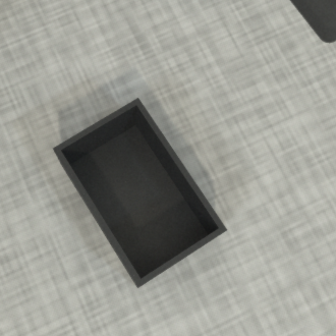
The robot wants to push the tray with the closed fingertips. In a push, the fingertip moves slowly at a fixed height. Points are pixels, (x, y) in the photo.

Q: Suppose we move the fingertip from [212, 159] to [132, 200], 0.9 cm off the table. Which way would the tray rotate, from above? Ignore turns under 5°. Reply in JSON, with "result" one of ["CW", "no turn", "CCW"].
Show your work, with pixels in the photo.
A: In the photo, it goes mostly left.
The center of mass is at [137, 196].
The push's line passes through the center of mass.
Pushing left, through the center of mass, slides it with almost no turn.
Answer: {"result": "no turn"}
